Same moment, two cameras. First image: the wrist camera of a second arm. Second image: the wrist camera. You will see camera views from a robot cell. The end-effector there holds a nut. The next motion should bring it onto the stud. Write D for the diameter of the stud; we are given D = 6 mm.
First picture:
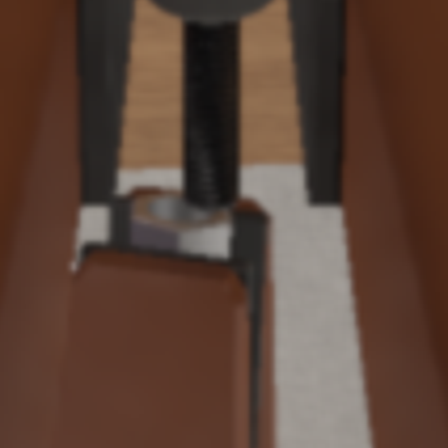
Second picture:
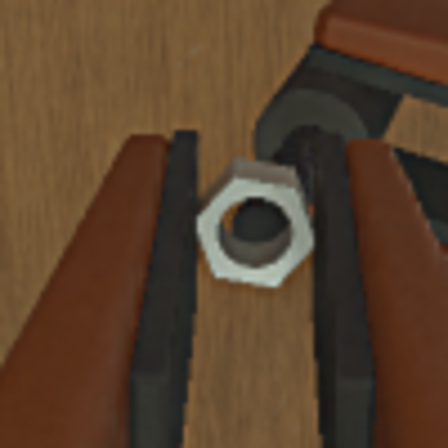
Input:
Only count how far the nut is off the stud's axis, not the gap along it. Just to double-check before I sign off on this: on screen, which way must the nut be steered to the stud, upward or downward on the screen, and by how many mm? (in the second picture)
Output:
Downward, 3.0 mm
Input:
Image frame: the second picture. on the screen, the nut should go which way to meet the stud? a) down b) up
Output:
a
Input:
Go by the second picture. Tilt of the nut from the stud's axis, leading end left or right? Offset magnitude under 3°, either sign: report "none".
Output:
left
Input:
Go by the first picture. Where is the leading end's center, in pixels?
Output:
[181, 208]
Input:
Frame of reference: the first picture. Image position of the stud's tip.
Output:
[211, 196]
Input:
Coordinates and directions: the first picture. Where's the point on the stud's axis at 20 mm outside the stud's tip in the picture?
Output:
[211, 377]
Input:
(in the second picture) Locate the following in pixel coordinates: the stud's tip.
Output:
[259, 232]
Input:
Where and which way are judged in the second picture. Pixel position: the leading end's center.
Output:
[255, 209]
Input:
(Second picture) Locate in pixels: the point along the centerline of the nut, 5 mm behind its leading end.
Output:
[255, 232]
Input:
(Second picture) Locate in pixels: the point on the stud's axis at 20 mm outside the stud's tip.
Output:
[196, 335]
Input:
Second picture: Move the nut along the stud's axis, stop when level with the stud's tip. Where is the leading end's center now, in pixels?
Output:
[260, 202]
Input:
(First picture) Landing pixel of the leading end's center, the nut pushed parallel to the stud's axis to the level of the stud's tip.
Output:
[181, 193]
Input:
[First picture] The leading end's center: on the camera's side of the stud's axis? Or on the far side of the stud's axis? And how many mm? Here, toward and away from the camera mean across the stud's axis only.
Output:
far side, 0.5 mm
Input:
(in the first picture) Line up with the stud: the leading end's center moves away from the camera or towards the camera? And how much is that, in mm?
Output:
towards, 0.5 mm
